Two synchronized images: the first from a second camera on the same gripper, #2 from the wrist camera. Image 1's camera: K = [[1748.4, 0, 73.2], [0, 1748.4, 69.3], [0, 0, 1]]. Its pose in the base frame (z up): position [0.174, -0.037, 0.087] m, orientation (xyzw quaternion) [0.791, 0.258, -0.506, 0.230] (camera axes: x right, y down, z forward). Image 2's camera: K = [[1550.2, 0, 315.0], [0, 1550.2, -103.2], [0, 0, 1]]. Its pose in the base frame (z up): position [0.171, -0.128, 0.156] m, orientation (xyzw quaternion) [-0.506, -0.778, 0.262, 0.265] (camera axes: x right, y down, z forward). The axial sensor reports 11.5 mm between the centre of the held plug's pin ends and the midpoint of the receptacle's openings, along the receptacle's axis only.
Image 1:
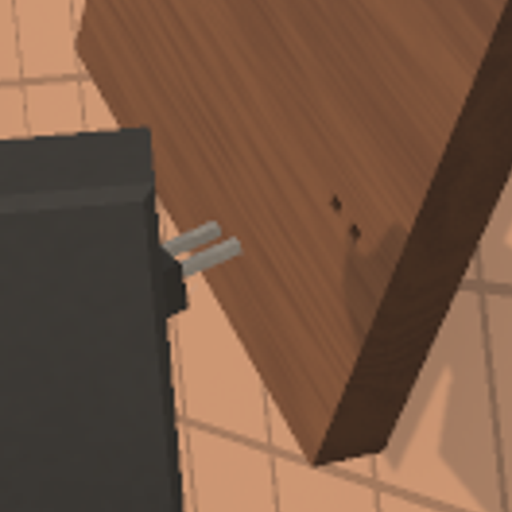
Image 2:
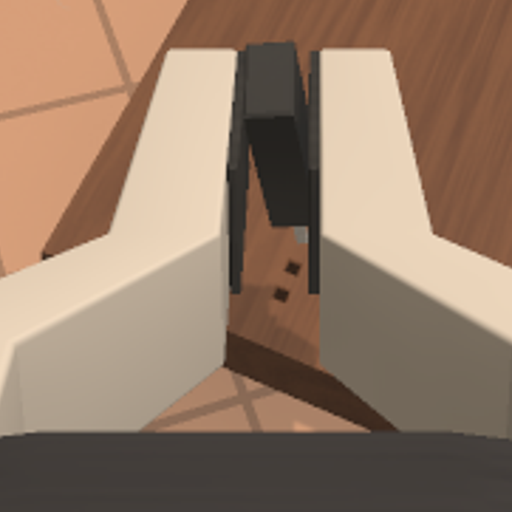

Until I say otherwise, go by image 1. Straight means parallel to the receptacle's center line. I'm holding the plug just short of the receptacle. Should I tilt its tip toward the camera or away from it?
Away from the camera.

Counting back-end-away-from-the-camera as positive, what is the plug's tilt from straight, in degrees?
6 degrees

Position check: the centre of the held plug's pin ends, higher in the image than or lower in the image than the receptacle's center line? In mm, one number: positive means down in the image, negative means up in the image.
-0.1

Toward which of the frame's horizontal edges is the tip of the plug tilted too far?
Toward the top edge

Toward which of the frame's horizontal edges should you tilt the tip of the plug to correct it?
Toward the bottom edge

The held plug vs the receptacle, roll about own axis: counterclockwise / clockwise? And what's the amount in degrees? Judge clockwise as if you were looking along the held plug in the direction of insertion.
20 degrees counterclockwise

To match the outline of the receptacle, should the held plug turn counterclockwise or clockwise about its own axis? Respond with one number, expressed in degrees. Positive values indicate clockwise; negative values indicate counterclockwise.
20
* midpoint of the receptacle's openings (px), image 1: (343, 219)
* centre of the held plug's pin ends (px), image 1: (227, 236)
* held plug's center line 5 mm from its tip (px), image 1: (176, 259)
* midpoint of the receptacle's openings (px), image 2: (287, 280)
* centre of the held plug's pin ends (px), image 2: (302, 223)
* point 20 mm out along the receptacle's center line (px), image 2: (314, 178)
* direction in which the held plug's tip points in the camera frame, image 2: [0.11, 0.66, 0.75]
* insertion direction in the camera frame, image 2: [-0.15, 0.68, 0.72]
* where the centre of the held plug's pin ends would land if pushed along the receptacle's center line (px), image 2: (287, 279)
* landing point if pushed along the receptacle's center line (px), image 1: (343, 218)

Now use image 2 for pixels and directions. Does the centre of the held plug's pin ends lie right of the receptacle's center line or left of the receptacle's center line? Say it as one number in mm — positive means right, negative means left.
0.0
